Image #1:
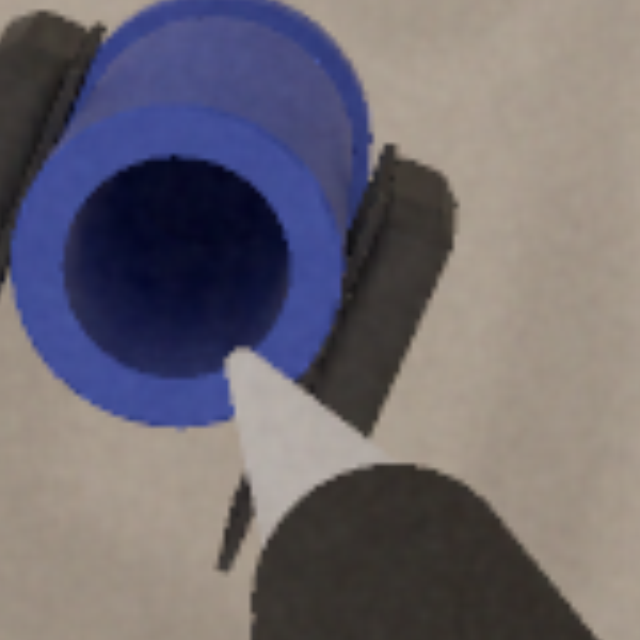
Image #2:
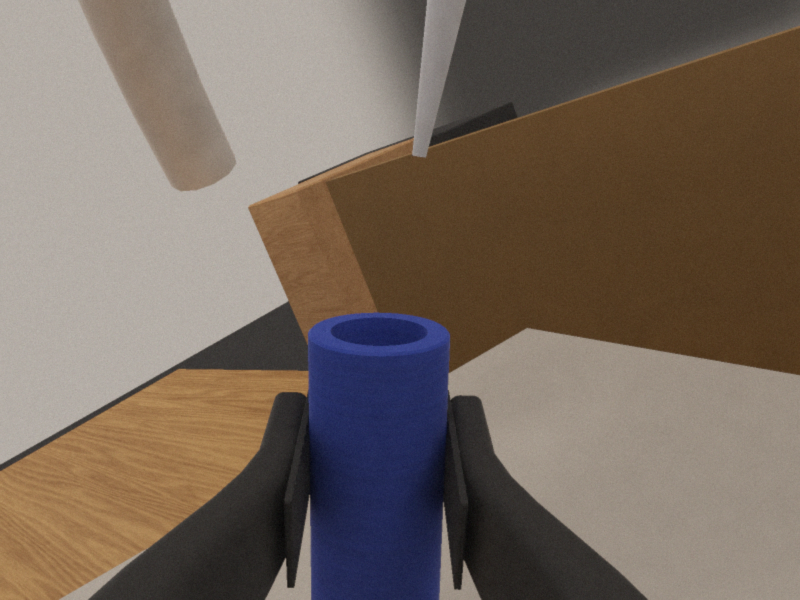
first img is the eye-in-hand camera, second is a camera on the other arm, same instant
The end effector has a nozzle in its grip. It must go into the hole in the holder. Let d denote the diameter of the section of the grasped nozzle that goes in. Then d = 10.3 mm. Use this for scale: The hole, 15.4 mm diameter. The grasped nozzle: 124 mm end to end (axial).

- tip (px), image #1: [242, 365]
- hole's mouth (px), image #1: [176, 267]
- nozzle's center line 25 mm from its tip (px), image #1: [299, 456]
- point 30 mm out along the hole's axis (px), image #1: [147, 355]
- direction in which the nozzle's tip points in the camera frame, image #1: [-0.24, -0.17, 0.96]
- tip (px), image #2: [419, 156]
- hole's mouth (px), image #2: [379, 330]
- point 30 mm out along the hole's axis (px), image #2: [382, 135]
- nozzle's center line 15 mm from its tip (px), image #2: [437, 53]
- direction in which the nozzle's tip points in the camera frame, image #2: [-0.17, 0.97, 0.18]
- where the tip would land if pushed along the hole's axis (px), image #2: [414, 329]
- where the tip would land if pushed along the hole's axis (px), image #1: [259, 285]
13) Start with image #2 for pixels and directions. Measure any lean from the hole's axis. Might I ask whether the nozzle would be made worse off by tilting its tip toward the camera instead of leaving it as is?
Yes
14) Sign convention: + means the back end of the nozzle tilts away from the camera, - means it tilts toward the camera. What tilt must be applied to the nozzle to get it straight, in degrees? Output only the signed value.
-4
